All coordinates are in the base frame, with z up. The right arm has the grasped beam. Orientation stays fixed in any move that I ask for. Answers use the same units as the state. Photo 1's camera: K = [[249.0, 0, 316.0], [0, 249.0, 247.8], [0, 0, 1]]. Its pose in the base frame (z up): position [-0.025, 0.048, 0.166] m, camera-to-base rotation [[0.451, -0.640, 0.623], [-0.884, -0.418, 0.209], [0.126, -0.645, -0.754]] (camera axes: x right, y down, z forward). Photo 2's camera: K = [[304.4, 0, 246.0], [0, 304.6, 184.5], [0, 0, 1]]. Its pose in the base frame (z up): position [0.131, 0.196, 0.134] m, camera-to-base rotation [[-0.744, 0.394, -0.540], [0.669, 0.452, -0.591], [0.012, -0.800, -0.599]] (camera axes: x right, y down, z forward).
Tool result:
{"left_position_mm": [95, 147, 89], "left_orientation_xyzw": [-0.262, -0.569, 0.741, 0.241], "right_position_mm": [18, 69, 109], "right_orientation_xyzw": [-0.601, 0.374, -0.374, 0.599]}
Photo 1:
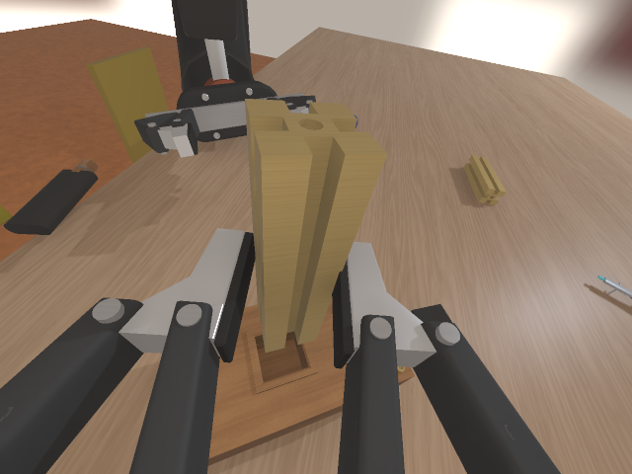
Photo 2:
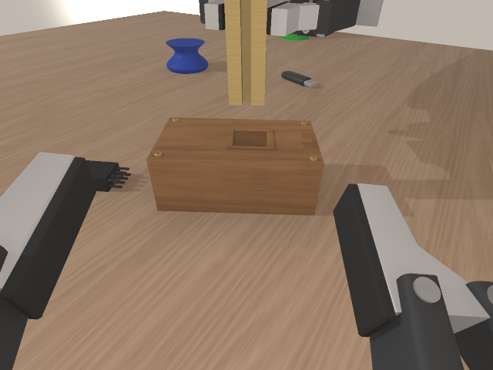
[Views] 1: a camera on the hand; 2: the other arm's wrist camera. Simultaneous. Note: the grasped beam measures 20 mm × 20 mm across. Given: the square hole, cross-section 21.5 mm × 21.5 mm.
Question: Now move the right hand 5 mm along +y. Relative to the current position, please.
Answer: [0, 5, 0]

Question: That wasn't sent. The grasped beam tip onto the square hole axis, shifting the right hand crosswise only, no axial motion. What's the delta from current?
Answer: [-3, 0, 0]
